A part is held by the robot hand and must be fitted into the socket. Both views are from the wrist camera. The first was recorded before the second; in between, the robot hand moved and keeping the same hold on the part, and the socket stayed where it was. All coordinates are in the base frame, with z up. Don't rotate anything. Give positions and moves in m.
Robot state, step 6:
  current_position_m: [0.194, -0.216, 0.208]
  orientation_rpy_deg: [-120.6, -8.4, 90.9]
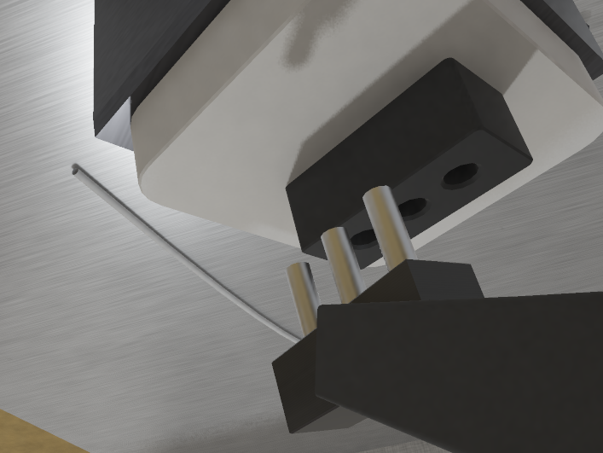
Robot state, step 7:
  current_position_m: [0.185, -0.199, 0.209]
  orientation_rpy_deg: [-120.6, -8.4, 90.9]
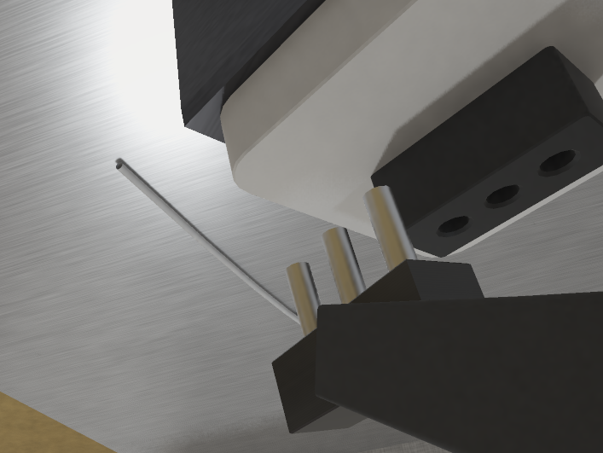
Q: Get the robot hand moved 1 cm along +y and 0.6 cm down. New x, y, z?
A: [0.185, -0.189, 0.203]
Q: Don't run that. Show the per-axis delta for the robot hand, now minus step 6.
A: [-0.009, 0.017, 0.001]
